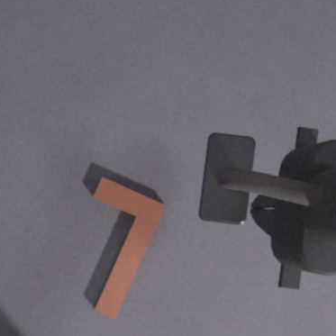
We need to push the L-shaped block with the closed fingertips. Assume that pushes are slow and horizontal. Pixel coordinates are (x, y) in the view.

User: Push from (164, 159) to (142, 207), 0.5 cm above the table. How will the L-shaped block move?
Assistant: It slides along with almost no turn.
